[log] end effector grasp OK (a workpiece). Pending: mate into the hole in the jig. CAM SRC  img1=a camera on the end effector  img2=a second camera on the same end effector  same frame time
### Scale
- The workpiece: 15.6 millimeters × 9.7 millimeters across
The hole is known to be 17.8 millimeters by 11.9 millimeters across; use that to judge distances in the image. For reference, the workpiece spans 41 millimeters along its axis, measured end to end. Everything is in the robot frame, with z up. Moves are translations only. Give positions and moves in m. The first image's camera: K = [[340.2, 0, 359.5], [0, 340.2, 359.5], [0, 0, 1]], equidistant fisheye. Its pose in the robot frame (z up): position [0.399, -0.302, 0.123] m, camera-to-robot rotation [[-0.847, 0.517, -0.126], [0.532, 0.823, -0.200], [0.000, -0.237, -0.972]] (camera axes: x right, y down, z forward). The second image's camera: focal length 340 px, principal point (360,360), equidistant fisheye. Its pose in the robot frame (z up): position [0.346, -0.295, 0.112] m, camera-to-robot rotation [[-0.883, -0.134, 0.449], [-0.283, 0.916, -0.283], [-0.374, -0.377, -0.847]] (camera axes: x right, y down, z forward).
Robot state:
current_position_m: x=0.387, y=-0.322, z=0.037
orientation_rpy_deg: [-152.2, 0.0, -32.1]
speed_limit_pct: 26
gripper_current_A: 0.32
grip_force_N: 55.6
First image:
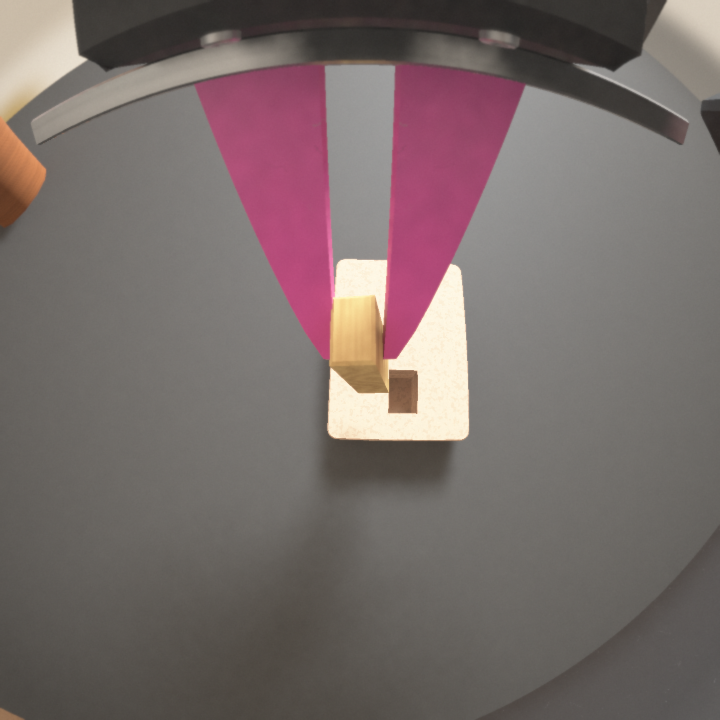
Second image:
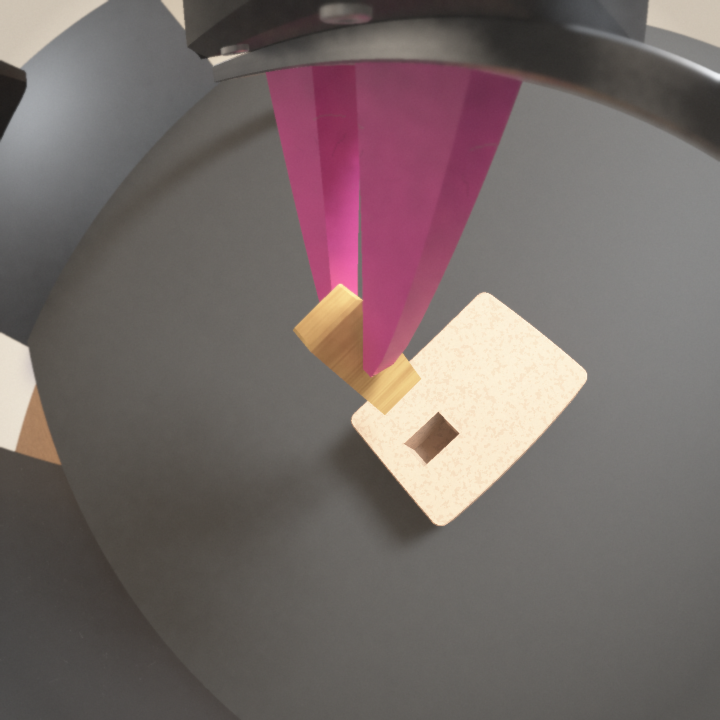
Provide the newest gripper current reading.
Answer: 0.32 A
